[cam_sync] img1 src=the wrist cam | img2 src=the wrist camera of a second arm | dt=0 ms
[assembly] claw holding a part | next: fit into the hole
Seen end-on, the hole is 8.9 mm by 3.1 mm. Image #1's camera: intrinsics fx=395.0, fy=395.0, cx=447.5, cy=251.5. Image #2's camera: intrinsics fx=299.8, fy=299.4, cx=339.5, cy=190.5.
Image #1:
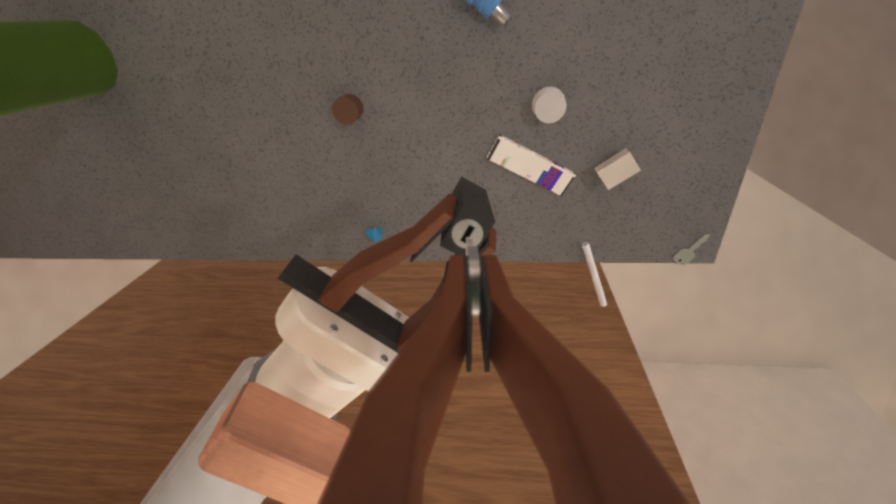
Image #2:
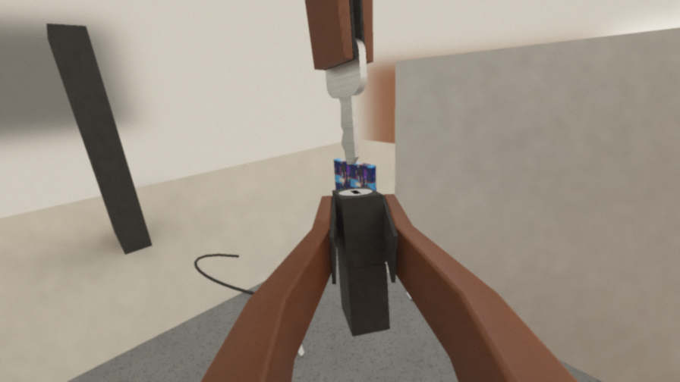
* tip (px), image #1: (468, 240)
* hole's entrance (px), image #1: (467, 234)
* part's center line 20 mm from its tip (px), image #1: (470, 259)
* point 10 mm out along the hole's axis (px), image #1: (468, 242)
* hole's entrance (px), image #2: (355, 192)
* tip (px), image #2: (351, 164)
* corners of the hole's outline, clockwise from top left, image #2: (349, 190), (356, 190), (361, 193), (354, 194)
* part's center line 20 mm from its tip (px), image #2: (347, 115)
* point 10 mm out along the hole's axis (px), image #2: (354, 168)
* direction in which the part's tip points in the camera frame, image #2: [0.07, 0.98, 0.17]
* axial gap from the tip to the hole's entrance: 12 mm
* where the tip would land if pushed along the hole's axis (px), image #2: (353, 191)
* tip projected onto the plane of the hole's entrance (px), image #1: (467, 230)
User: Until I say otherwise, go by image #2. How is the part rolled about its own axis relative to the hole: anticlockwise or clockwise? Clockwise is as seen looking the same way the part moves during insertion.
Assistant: anticlockwise
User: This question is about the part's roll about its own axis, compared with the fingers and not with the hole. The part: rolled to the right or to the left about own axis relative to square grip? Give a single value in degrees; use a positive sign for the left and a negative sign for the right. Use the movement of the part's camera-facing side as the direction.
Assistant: 0
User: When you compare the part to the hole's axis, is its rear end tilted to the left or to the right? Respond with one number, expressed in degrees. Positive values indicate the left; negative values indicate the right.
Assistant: 0
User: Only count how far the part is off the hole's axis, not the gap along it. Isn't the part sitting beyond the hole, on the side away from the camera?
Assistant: Yes
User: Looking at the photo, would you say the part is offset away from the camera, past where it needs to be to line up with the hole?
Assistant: Yes
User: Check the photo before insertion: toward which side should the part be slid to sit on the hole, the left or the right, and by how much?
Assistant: The right, 1 mm
